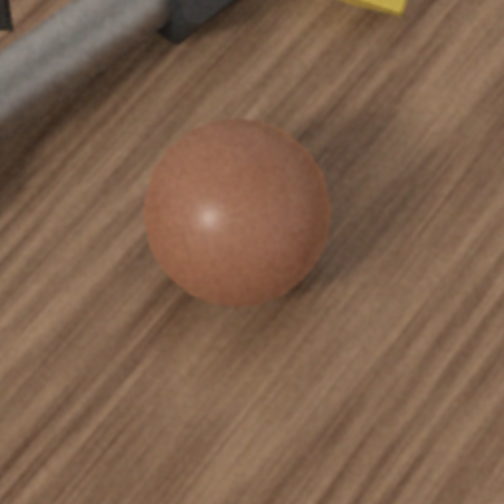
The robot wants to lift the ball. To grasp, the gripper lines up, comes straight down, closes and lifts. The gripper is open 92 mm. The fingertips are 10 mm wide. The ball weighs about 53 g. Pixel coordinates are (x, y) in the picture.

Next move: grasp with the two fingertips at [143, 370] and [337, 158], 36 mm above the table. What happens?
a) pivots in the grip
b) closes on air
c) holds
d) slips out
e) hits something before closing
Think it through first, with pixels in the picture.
Way in: clear.
The fingers overlap it by 17 mm from their tips.
They meet a corner or a slope.
That's too steep for friction to hold.
Answer: d
